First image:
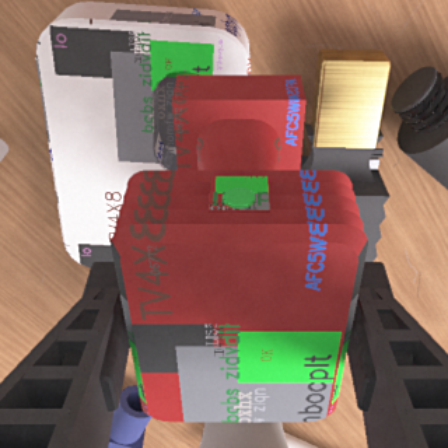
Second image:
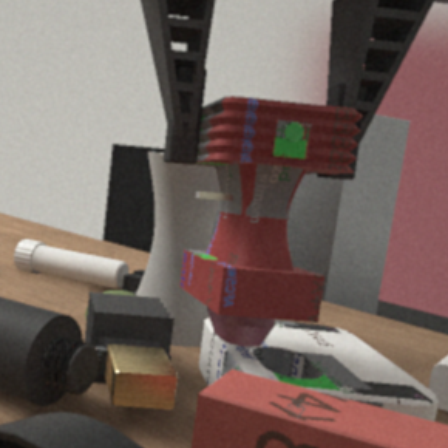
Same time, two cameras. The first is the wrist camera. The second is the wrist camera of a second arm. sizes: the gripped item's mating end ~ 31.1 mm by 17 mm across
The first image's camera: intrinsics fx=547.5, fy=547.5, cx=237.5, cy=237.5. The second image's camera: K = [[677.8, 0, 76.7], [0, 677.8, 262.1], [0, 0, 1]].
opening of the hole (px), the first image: (184,126)
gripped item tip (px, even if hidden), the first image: (238,145)
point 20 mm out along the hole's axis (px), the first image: (178,159)
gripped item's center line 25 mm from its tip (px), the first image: (238,196)
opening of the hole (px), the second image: (285,361)
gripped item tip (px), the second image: (236,338)
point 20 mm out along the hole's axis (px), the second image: (294,299)
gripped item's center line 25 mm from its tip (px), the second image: (246,260)
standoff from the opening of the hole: 5.3 mm
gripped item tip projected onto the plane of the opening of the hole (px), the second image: (234,354)
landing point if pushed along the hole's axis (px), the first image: (238,136)
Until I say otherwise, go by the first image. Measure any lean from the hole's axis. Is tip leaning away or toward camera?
toward
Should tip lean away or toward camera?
away
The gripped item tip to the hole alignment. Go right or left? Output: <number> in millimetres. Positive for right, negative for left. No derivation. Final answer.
-15.6
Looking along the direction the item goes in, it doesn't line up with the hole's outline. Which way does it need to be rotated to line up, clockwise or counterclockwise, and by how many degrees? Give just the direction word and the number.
clockwise 3.7
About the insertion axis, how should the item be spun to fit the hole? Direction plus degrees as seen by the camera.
CW 3.7°
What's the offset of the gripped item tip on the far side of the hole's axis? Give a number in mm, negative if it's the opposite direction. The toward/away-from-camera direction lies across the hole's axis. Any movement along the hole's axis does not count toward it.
1.6
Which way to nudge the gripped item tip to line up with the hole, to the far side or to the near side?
near side
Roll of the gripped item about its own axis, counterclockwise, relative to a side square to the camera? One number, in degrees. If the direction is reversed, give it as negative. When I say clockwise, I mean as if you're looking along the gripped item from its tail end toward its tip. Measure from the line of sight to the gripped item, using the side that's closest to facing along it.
-0.2
